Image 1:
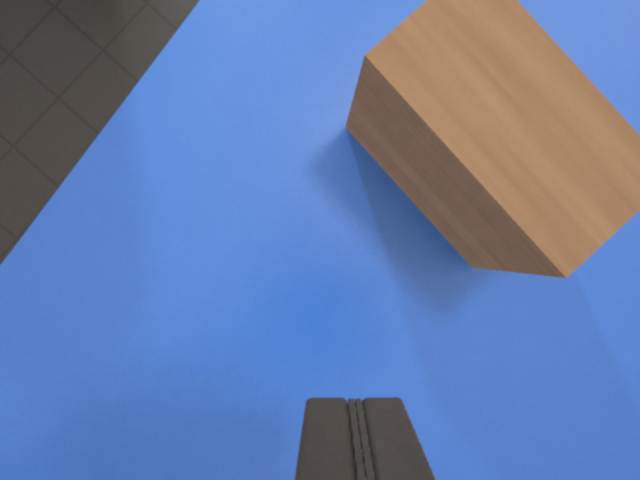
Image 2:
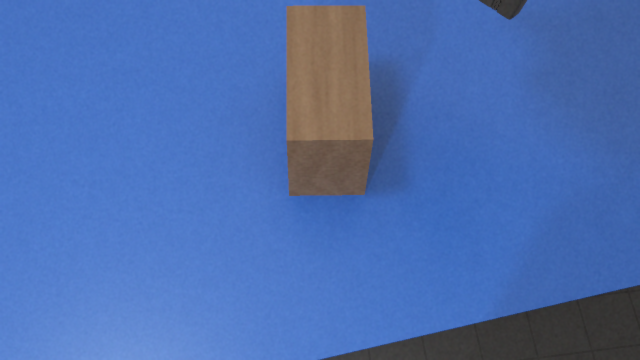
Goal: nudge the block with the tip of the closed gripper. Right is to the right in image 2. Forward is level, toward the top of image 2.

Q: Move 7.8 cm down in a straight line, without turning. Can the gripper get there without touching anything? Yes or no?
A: Yes
